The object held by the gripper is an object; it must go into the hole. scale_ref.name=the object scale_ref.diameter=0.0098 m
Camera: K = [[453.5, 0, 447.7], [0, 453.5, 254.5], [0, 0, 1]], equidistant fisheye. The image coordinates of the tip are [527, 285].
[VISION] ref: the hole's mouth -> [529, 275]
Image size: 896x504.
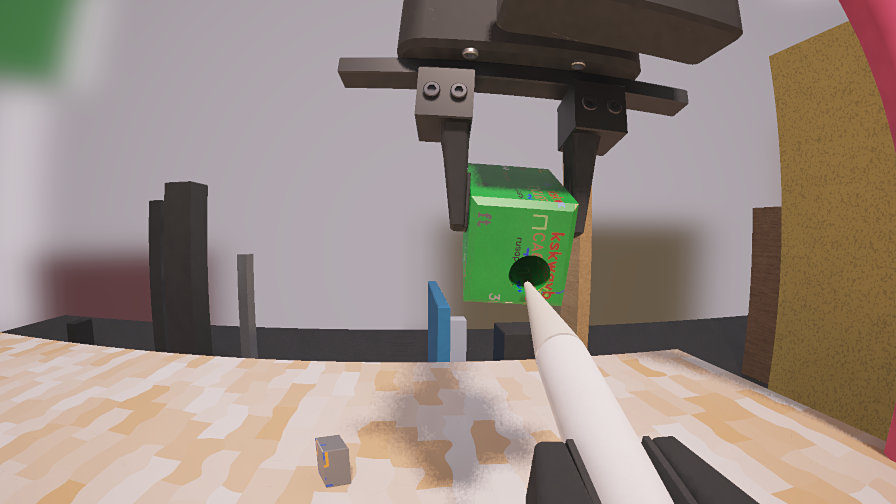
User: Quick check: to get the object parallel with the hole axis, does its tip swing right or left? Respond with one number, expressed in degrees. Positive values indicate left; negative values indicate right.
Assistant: -3
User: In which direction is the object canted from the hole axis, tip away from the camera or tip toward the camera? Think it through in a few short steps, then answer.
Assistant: If it were straight, the object would be seen about 28° from end-on
It's seen about 20° from end-on
Its back end leans 28 - 20 = 8° toward the camera, so its tip points away from the camera
Answer: Away
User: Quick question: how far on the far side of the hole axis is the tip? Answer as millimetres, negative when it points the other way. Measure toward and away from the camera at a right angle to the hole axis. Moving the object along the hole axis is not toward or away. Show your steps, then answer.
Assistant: Tip at [527, 285], hole at [529, 275]
Gap along the axis ≈ 2.1 mm
Pushed straight in, it lands at [526, 281]
Its miss has a component of 5.3 px away from the camera
Scale that way ≈ 3.12 px/mm
Offset = 5.3 / 3.12 = 1.7 mm
Answer: 1.7
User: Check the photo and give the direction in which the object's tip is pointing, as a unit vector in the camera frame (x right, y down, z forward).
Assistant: [0.02, -0.24, 0.97]
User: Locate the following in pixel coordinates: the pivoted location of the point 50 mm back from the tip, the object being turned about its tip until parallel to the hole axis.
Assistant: [561, 404]
